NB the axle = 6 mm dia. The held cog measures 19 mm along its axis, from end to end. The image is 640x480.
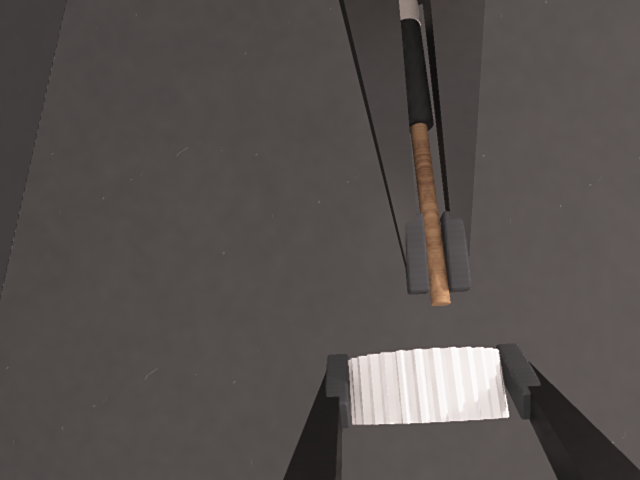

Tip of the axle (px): (440, 304)
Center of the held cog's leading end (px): (421, 356)
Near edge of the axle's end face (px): (440, 302)
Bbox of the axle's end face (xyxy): [431, 302, 450, 306]
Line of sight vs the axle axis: 80°
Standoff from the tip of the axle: 16 mm
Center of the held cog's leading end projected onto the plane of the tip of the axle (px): (415, 306)
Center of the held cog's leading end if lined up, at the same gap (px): (447, 355)
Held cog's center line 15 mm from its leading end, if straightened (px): (427, 407)
